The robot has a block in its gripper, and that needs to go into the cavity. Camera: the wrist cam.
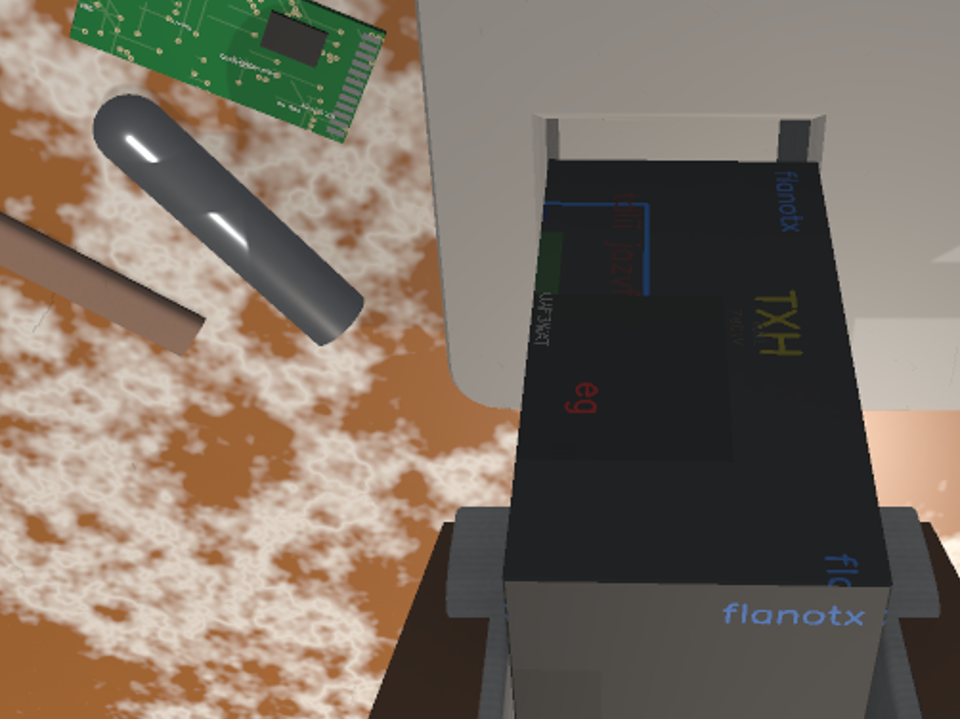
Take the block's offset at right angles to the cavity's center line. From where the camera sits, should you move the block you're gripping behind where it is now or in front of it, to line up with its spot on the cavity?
Behind
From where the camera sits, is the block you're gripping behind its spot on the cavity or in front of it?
In front
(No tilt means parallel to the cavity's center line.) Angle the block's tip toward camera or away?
away
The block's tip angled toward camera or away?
toward
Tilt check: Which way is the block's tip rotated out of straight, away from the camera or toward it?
The tip is rotated 4° toward the camera.
